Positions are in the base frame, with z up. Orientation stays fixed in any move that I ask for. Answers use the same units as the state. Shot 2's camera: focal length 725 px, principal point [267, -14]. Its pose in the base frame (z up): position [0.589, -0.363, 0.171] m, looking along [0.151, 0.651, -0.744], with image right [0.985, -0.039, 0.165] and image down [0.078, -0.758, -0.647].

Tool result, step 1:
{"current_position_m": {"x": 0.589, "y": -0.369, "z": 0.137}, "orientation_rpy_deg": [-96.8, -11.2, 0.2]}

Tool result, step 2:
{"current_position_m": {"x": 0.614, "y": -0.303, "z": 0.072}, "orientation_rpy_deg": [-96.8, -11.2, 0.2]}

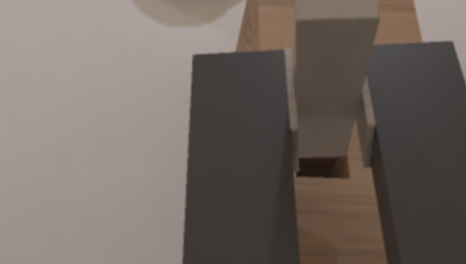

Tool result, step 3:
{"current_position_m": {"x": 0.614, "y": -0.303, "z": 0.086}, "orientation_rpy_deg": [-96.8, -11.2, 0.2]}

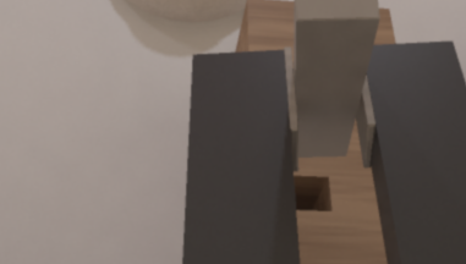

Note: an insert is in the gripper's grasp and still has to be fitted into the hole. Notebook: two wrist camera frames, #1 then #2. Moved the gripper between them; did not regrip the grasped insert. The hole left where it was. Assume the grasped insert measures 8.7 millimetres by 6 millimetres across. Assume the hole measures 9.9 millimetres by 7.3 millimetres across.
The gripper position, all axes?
{"x": 0.614, "y": -0.303, "z": 0.086}
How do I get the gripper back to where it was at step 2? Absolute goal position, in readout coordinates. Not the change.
{"x": 0.614, "y": -0.303, "z": 0.072}
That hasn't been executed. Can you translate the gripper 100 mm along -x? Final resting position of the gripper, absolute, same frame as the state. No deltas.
{"x": 0.514, "y": -0.303, "z": 0.086}
